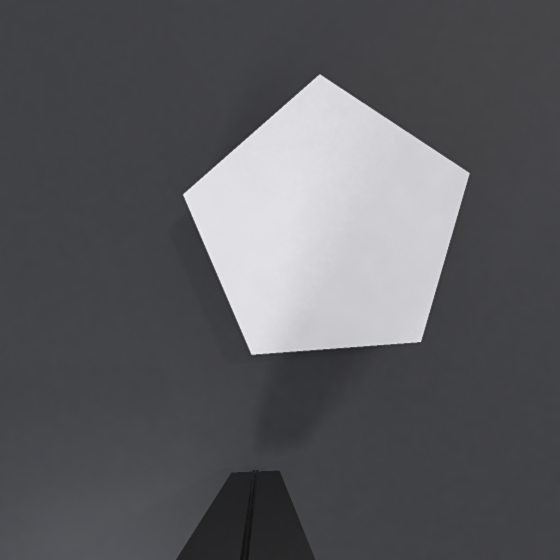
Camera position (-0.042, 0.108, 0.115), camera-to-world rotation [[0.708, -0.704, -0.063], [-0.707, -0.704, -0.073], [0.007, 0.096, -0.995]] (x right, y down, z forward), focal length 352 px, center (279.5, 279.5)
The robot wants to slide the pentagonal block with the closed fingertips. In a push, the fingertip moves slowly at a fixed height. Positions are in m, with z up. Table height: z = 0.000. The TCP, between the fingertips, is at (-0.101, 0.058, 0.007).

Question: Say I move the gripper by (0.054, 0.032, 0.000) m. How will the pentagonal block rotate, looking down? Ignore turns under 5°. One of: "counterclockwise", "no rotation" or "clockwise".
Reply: no rotation
